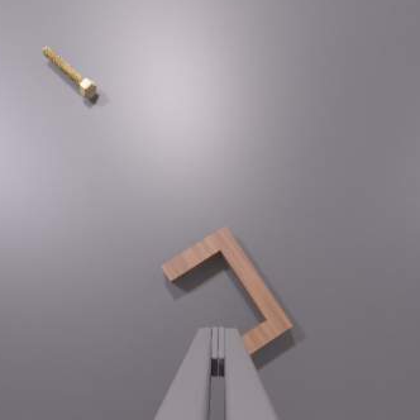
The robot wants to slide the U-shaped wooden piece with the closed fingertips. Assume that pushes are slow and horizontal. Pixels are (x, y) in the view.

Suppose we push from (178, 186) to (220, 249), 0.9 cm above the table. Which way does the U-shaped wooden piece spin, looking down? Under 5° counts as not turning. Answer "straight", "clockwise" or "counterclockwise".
straight
